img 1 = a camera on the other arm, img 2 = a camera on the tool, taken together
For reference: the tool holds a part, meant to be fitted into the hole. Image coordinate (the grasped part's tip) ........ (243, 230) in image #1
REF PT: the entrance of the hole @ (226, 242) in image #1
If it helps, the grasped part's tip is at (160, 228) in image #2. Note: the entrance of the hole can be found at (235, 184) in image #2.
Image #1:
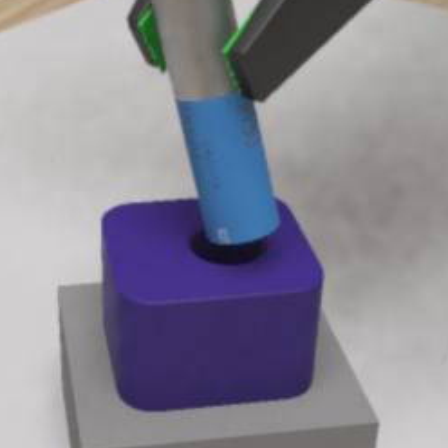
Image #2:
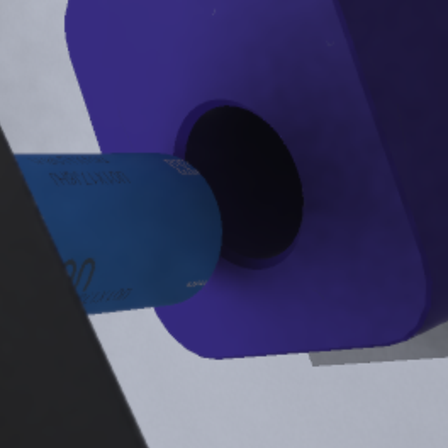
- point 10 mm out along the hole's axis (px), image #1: (228, 199)
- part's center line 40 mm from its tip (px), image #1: (198, 31)
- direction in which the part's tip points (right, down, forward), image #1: [0.25, 0.93, 0.28]
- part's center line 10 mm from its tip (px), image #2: (92, 233)
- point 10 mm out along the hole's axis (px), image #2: (156, 213)
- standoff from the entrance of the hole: 6.0 mm
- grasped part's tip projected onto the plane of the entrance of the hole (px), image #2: (206, 211)
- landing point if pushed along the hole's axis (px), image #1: (242, 255)
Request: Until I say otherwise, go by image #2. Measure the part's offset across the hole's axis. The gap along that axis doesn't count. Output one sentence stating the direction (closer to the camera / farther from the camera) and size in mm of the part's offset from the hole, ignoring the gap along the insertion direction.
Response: The part is 5.3 mm farther from the camera.
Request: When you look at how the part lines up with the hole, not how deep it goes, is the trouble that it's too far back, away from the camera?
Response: Yes
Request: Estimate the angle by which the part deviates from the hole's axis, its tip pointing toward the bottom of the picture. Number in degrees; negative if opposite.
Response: 10
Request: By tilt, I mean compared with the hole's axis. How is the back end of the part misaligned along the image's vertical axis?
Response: Tilted up
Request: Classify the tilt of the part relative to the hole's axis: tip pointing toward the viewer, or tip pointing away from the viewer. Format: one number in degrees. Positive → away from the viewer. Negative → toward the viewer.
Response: 15
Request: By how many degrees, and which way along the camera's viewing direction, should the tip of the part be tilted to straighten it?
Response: 15° toward the camera
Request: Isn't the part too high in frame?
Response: No
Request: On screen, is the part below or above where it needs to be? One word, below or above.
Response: below
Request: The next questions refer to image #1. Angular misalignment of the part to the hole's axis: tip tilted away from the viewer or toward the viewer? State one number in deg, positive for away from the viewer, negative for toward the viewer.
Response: -10
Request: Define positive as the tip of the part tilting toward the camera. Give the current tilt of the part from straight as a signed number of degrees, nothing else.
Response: 10
